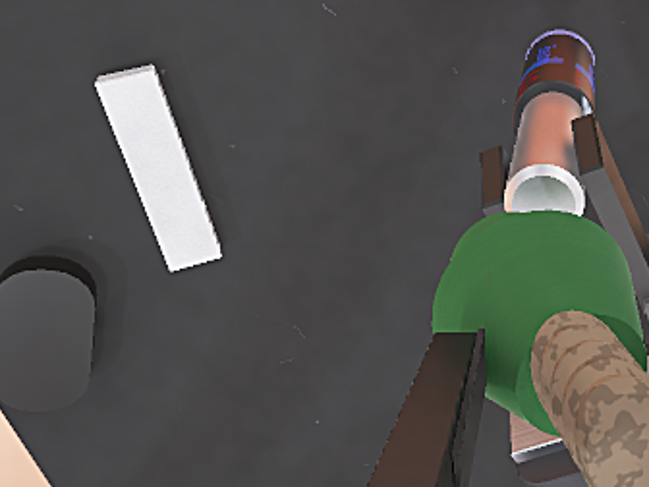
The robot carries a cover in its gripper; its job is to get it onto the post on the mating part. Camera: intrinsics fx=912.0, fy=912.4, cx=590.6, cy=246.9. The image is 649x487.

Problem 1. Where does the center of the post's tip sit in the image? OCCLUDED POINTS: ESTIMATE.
(543, 205)
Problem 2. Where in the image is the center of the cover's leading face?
(505, 264)
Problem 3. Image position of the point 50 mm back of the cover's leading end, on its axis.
(590, 387)
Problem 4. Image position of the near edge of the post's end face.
(548, 175)
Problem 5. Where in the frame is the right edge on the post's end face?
(575, 210)
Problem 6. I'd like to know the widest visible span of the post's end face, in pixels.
64 px
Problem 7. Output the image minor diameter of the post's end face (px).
58 px
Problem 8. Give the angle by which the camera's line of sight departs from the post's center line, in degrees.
24°
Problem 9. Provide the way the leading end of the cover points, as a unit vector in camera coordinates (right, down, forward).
[-0.35, -0.37, 0.86]
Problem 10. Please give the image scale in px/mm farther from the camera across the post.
3.9
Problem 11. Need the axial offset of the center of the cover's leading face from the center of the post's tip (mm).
27.4 mm
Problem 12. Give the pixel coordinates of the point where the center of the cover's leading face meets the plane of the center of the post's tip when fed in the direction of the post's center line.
(515, 211)
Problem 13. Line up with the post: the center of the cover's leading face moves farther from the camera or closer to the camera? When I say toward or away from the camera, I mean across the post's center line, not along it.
closer
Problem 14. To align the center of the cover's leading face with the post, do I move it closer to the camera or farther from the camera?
closer
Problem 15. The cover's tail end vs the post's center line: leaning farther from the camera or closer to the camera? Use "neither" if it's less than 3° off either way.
closer
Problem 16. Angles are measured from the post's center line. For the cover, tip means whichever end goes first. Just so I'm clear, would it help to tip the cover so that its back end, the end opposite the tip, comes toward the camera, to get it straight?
No
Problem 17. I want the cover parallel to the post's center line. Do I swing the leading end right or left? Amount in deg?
right, 20°
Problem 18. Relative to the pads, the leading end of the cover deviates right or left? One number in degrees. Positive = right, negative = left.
-20
